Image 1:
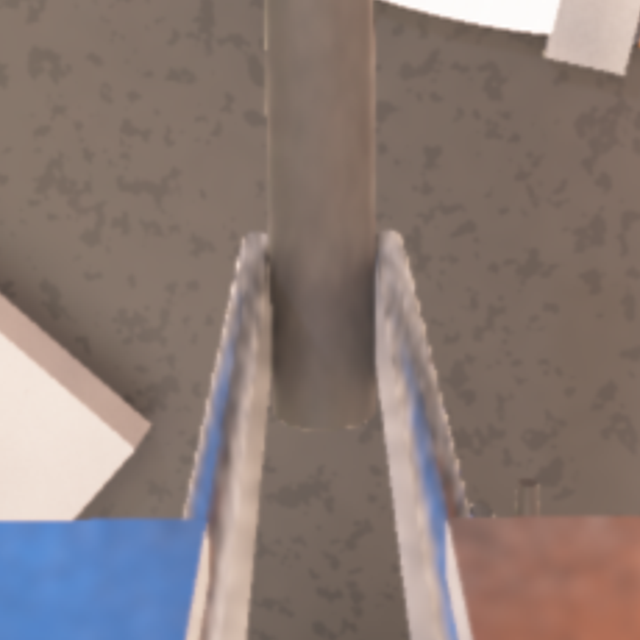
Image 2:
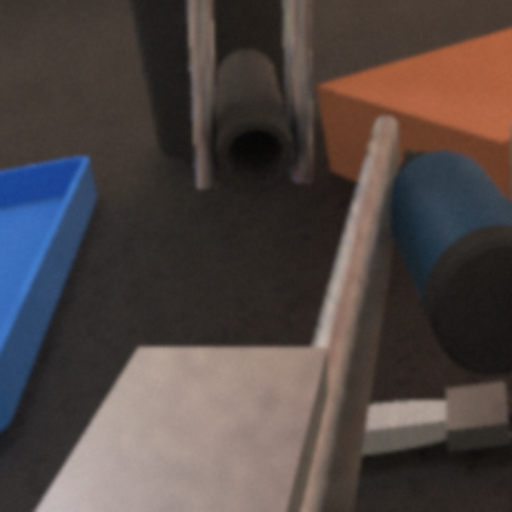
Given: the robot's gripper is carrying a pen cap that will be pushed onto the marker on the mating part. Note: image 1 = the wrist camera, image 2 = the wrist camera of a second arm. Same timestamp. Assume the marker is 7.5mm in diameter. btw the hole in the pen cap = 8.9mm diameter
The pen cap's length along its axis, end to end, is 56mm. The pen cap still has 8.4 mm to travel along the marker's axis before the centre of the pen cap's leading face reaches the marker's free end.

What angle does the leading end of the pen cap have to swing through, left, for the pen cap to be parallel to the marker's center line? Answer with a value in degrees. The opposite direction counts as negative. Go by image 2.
0
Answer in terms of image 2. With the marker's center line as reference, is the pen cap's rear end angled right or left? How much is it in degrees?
0°
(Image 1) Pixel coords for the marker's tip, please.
[527, 482]
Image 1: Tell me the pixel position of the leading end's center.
[324, 411]
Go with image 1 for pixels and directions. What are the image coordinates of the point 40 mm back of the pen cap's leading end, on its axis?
[319, 65]
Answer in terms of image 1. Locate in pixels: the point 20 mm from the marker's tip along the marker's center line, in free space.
[530, 314]
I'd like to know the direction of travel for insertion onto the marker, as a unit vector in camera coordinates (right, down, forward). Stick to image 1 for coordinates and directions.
[0.02, 0.99, 0.16]
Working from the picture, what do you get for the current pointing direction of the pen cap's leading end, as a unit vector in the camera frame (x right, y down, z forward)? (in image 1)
[0.02, 0.99, 0.16]
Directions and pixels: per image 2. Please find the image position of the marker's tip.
[410, 155]
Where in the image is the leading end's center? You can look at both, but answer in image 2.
[255, 156]
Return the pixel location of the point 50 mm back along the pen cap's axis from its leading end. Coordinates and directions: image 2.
[247, 83]
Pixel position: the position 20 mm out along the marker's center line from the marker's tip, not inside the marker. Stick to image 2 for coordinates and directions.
[388, 121]
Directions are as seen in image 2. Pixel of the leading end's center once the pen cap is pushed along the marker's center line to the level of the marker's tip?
[257, 173]
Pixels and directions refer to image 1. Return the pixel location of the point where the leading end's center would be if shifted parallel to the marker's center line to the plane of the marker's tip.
[325, 479]
